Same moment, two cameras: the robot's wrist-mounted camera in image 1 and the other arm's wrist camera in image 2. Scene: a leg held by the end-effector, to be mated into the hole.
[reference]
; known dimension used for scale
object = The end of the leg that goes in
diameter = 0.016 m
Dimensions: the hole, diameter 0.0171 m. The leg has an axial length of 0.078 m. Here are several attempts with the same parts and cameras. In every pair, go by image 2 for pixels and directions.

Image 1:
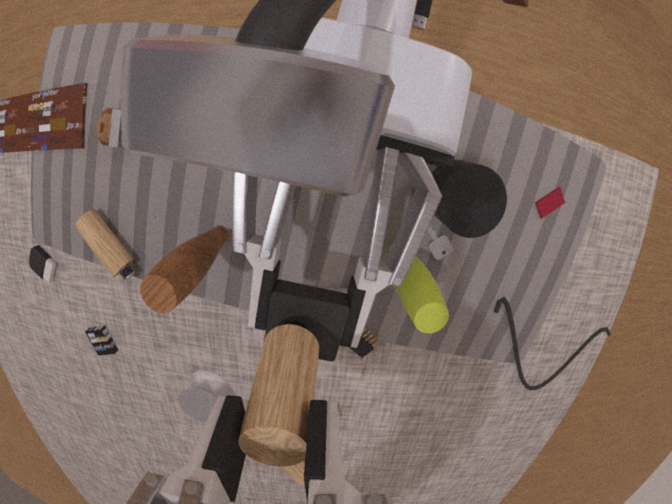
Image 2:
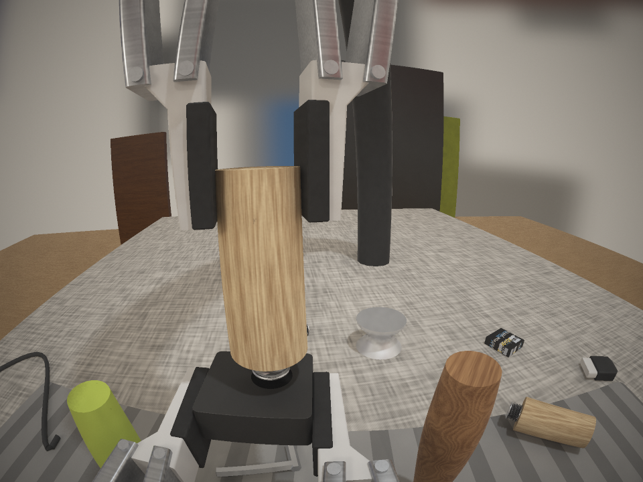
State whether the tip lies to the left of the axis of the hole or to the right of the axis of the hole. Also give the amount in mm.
0 mm
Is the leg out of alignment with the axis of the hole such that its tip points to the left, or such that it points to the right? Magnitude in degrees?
0.0°
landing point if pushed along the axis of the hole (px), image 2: [271, 375]

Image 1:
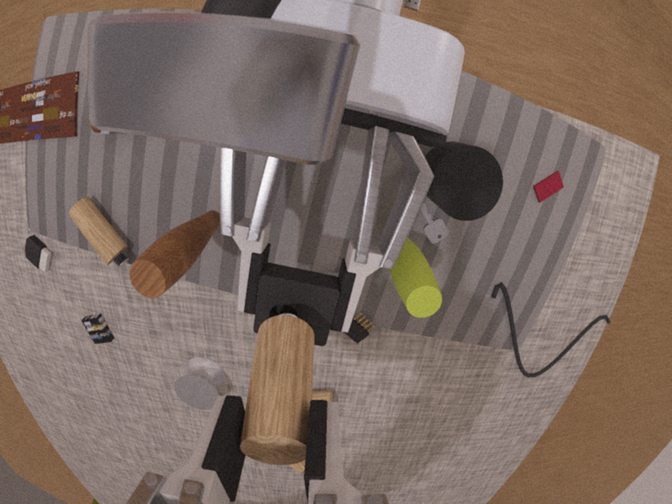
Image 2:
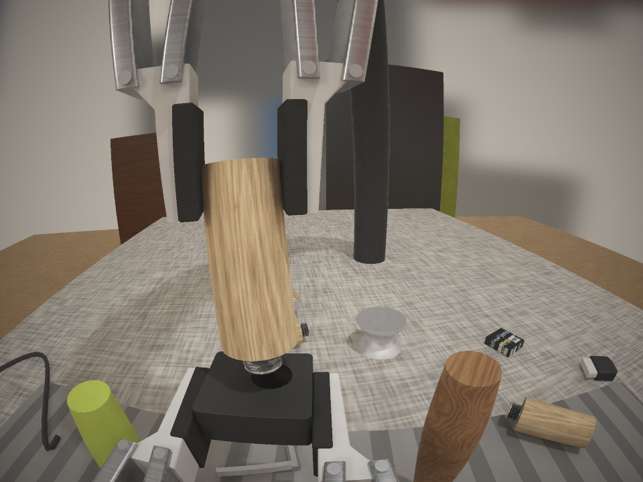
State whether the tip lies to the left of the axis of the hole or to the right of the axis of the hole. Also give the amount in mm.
3 mm left
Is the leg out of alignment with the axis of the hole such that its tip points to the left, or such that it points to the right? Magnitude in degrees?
2.4° right
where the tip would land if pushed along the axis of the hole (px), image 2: [264, 375]

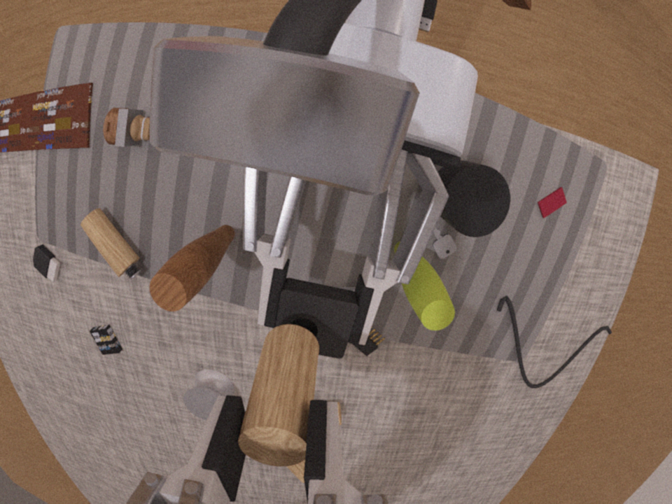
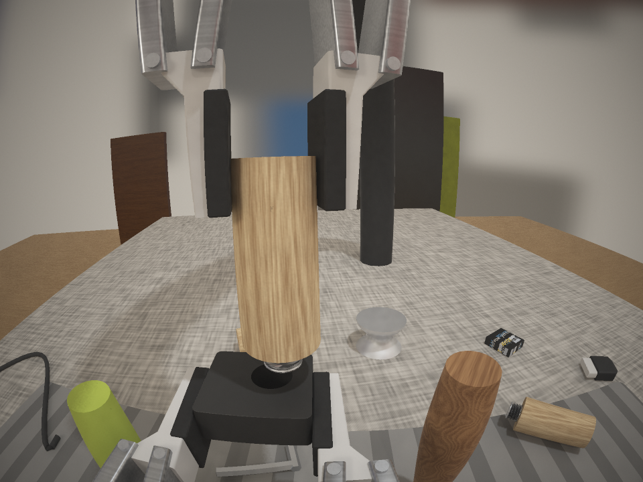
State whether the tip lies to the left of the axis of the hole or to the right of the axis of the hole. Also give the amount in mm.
5 mm right
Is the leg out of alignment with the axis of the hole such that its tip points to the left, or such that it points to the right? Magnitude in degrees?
0.0°
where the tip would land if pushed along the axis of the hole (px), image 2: [284, 374]

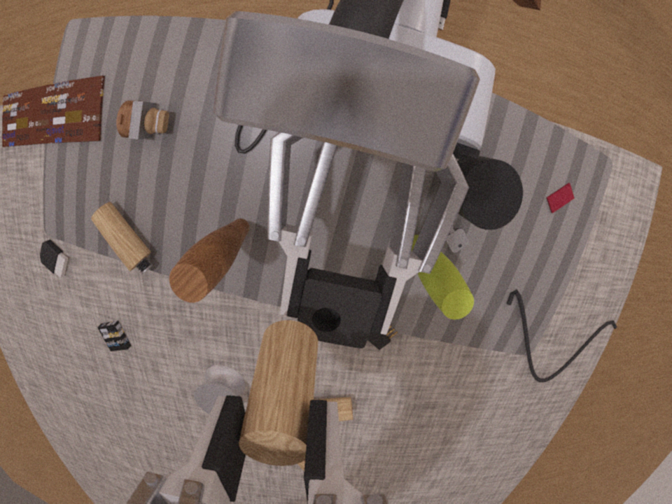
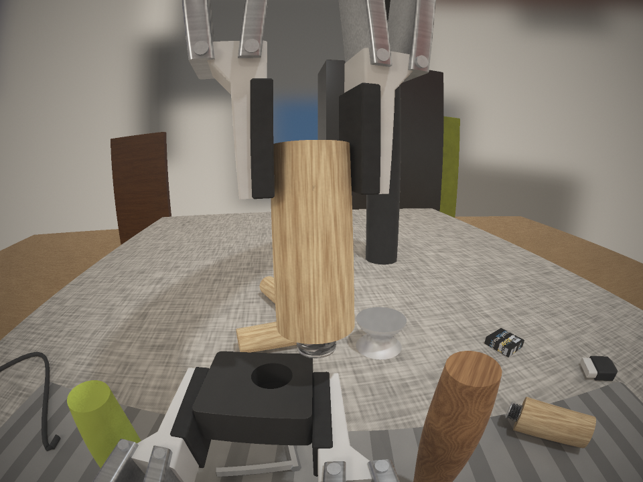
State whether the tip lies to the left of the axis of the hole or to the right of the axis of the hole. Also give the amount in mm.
19 mm right
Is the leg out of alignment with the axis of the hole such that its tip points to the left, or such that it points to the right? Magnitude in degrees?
0.9° right
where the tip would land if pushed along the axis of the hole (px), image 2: [316, 369]

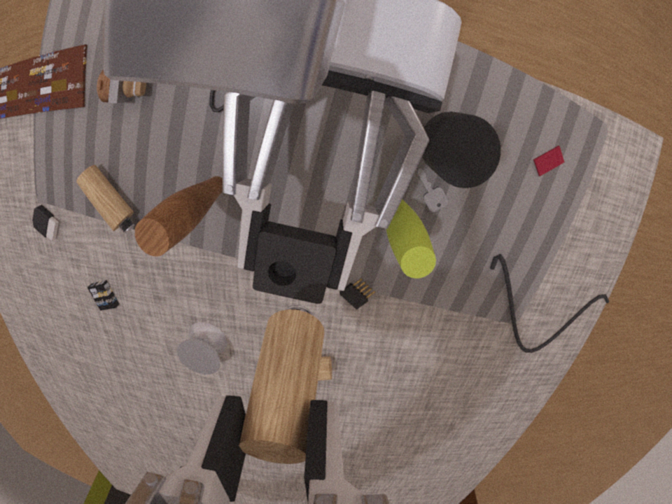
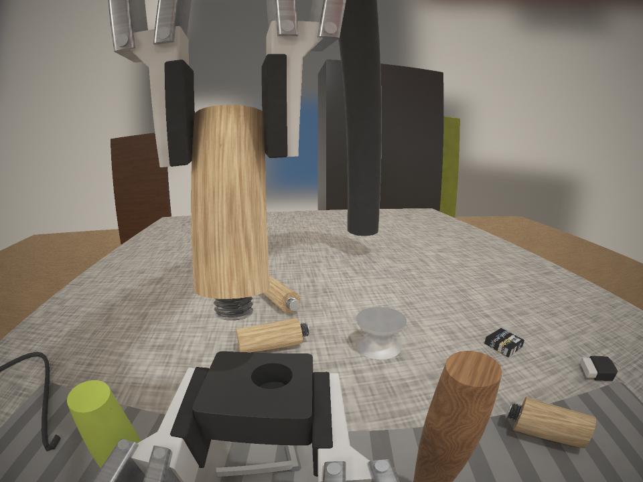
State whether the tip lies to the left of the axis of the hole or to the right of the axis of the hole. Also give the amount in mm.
12 mm left
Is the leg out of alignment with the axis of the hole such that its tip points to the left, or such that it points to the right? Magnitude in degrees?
2.0° left
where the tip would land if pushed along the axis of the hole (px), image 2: [241, 363]

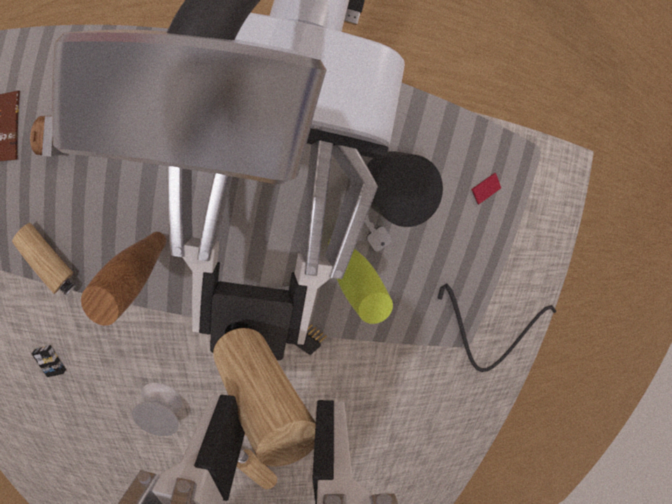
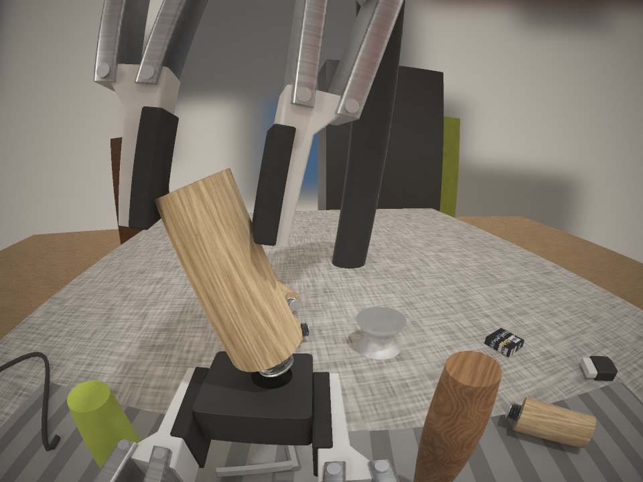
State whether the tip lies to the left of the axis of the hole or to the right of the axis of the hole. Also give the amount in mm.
2 mm right
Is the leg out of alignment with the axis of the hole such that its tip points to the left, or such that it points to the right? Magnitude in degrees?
18.4° right
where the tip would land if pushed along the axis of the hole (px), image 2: [277, 371]
